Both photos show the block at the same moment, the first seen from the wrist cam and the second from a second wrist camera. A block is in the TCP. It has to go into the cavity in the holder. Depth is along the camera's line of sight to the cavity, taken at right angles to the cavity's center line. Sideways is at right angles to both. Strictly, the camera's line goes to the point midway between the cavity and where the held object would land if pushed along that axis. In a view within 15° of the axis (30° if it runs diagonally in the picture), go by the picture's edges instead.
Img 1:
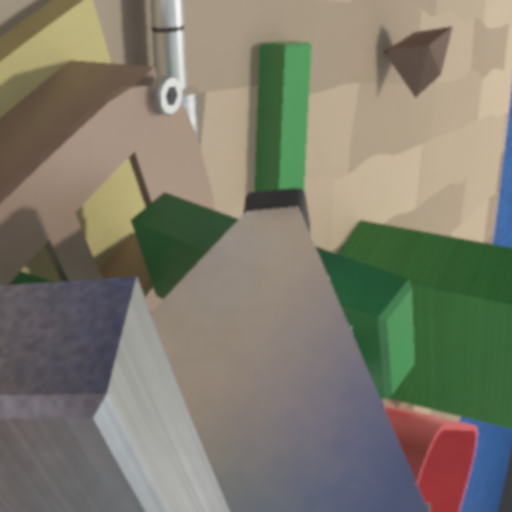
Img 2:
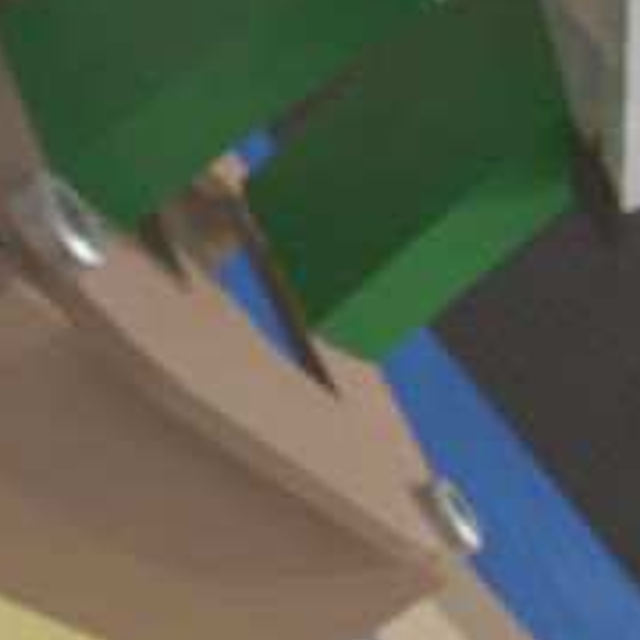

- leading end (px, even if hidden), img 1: (156, 243)
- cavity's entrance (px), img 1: (128, 240)
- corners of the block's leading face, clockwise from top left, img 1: (131, 219), (158, 197), (179, 266), (154, 288)
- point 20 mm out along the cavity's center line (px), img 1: (244, 268)
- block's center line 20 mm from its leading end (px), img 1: (260, 287)
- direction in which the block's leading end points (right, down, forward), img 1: [-0.82, -0.26, 0.50]
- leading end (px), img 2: (298, 278)
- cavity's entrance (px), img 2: (237, 249)
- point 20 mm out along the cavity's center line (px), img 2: (472, 82)
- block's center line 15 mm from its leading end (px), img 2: (457, 139)
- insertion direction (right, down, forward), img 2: [-0.82, 0.53, 0.19]
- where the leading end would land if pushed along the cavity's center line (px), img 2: (273, 296)
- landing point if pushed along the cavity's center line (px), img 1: (144, 241)
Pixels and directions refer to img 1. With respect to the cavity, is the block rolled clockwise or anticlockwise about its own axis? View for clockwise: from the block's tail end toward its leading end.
clockwise
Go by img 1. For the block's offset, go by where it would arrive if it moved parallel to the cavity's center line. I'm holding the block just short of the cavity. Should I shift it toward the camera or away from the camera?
I should shift it toward the camera.
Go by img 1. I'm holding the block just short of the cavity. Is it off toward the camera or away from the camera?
It's off away from the camera.
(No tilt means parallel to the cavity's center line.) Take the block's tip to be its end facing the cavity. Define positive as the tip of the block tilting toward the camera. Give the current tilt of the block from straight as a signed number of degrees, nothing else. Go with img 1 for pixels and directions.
-6
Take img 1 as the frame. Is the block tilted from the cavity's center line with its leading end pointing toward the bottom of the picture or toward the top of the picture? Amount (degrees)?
7 deg up
